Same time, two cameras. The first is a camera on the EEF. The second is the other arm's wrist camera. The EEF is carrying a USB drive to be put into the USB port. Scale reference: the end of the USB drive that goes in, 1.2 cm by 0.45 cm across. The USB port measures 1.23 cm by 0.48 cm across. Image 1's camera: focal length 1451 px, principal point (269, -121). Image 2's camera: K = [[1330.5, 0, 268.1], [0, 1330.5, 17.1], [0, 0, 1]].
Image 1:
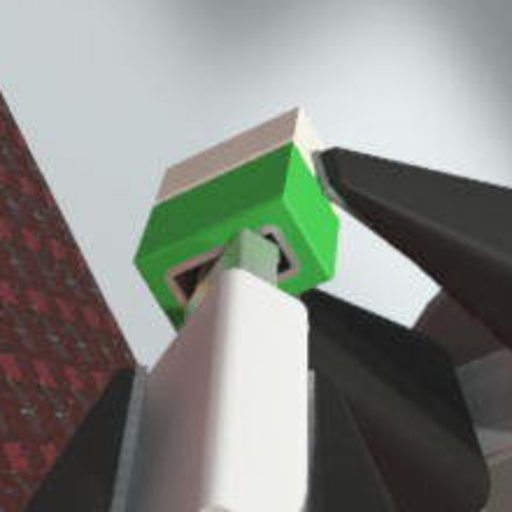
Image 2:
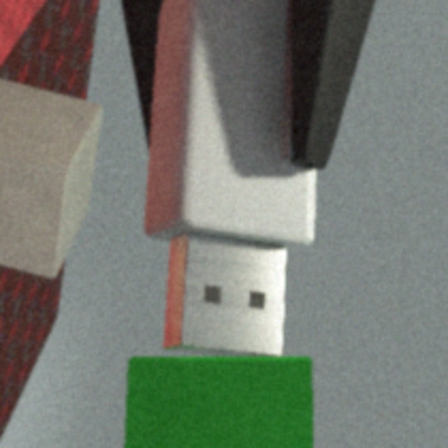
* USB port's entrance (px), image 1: (232, 272)
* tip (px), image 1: (230, 277)
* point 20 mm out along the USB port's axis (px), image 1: (206, 383)
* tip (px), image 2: (222, 354)
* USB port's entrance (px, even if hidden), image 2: (222, 365)
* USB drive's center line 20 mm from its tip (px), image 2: (232, 169)
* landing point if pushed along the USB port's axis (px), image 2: (222, 366)
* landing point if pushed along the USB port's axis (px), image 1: (232, 270)
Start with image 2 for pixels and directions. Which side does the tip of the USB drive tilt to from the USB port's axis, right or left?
left
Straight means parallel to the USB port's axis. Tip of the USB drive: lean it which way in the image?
Right
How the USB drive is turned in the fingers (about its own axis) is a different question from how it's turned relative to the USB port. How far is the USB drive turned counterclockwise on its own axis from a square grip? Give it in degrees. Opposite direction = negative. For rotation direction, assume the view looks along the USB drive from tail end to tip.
-31
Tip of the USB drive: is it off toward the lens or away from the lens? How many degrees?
Away from the lens, 4°
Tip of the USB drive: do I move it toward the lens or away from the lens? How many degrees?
Toward the lens, 4°
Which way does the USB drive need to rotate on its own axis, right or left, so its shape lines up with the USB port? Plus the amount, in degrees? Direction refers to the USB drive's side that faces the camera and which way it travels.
28° left
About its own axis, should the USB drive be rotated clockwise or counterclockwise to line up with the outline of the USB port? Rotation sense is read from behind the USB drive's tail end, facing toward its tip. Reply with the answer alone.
clockwise
